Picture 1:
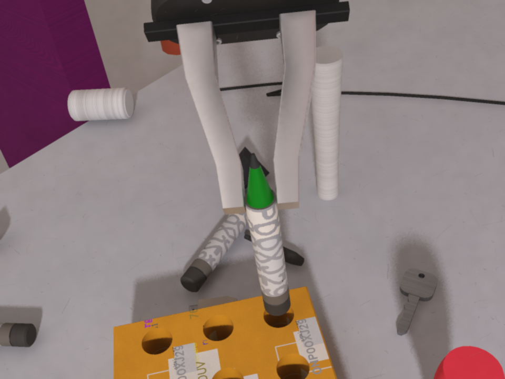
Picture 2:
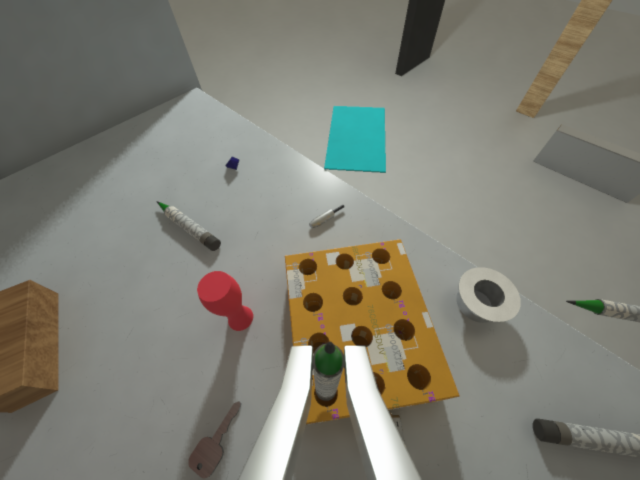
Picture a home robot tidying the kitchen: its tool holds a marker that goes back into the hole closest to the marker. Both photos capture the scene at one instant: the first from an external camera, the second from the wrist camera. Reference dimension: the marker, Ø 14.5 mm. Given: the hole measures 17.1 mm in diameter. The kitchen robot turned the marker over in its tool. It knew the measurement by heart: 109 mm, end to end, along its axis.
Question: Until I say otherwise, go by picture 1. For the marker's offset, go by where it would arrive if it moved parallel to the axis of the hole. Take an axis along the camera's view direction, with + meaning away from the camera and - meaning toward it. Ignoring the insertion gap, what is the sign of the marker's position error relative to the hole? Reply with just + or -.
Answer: -
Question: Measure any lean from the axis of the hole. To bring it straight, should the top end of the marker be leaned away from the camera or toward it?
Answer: Lean it 2 degrees away from the camera.
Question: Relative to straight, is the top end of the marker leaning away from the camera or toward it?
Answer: It leans 2 degrees toward the camera.
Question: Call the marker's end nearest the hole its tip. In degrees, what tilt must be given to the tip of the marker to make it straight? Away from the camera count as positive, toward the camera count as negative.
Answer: -2°
